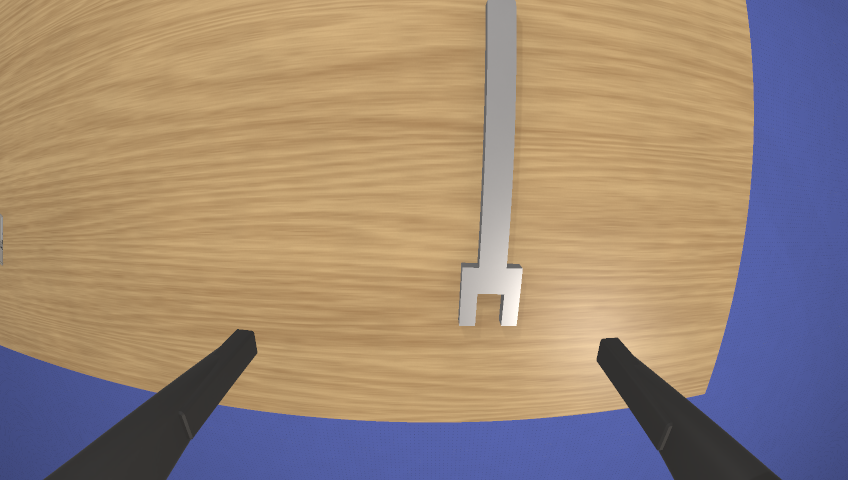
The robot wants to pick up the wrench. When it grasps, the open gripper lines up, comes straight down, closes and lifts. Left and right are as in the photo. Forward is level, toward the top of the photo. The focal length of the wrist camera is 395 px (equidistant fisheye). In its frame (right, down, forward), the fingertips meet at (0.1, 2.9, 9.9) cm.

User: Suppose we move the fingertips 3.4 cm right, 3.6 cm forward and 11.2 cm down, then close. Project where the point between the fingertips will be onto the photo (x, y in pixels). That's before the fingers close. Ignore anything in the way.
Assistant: (496, 177)

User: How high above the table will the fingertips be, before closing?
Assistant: 0.5 cm

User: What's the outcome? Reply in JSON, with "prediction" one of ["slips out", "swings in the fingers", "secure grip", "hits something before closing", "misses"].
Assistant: {"prediction": "secure grip"}

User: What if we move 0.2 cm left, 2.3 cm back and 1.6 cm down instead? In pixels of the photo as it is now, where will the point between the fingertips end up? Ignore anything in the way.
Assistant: (420, 388)

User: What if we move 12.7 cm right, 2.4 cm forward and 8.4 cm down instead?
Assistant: (677, 212)

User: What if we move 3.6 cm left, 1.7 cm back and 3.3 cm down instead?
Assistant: (327, 344)

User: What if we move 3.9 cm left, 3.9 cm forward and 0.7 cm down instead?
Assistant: (276, 200)
